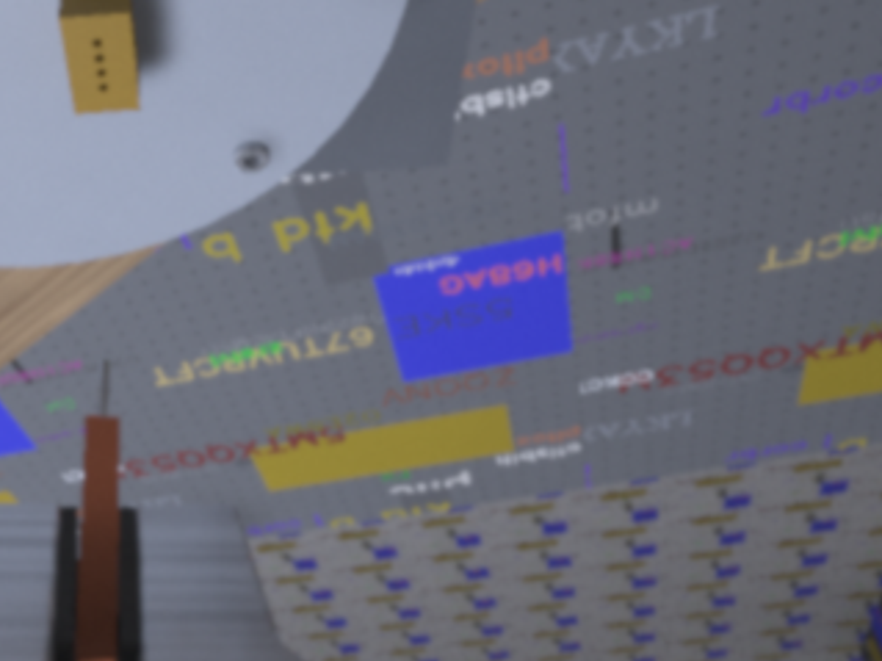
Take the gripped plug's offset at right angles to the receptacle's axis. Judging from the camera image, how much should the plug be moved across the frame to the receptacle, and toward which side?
0.8 mm toward the left
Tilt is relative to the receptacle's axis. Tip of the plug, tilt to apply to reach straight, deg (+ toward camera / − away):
-8°
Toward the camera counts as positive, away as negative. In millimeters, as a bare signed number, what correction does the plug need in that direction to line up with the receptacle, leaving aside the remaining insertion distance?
4.2
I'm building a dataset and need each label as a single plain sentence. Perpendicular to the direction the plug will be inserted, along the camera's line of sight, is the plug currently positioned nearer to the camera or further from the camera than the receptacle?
It is positioned further from the camera.
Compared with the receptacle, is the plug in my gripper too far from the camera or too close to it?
It's too far from the camera.
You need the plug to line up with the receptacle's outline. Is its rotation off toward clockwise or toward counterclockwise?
It's off toward clockwise.
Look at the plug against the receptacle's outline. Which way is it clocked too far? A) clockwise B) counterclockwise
A
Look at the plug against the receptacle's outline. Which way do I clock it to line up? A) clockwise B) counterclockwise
B
